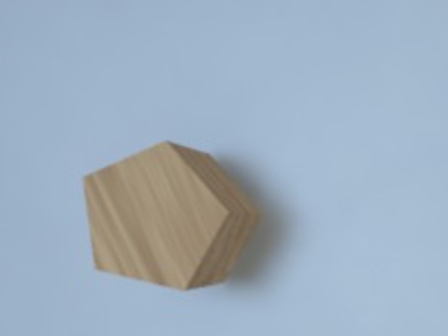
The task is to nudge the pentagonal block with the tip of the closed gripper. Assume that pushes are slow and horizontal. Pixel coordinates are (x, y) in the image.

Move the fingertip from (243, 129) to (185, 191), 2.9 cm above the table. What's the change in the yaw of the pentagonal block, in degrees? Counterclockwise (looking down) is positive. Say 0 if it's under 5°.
0
